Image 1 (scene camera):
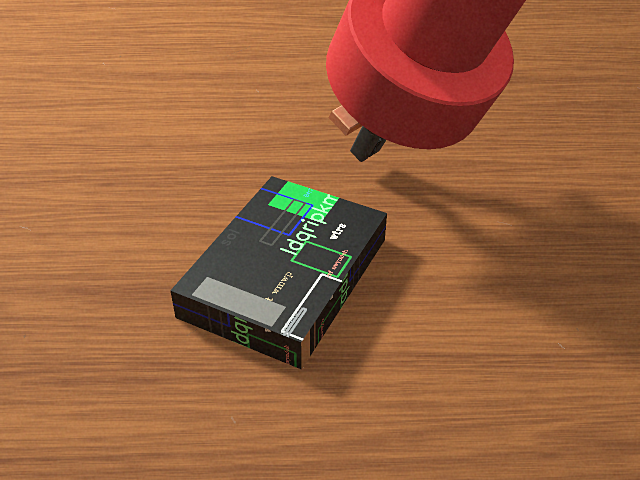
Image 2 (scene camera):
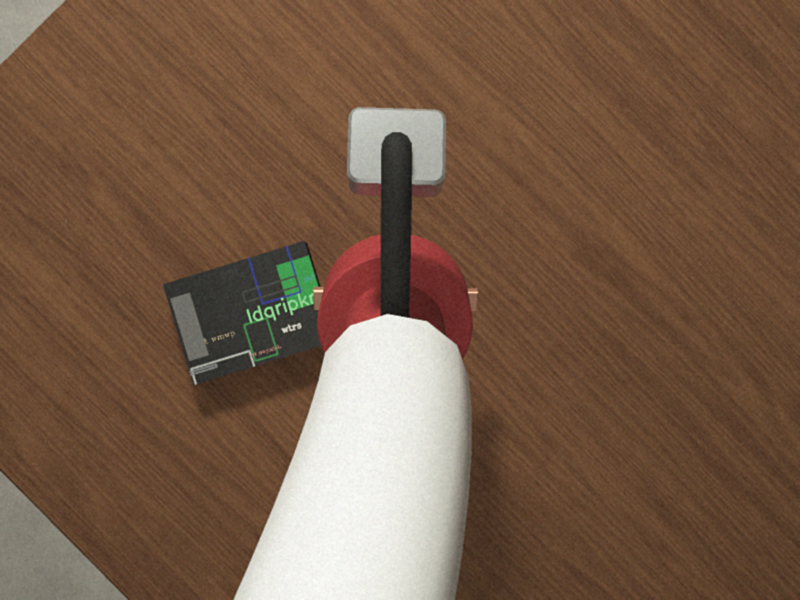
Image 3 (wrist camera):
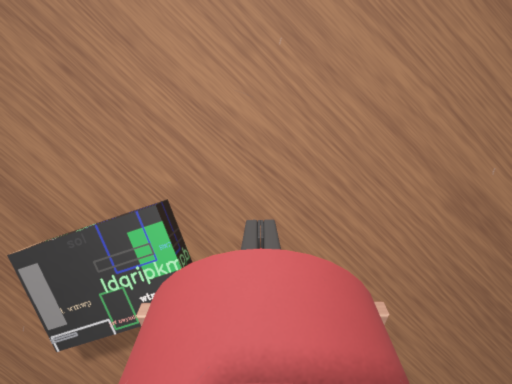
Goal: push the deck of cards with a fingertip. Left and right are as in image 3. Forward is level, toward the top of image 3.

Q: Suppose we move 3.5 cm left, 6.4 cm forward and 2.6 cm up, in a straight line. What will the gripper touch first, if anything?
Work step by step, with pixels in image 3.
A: Path of the gripper's tip: [260, 226] to [183, 104]
Height above the table: 1.3 cm to 3.9 cm
Nothing is in the way.
Answer: Nothing
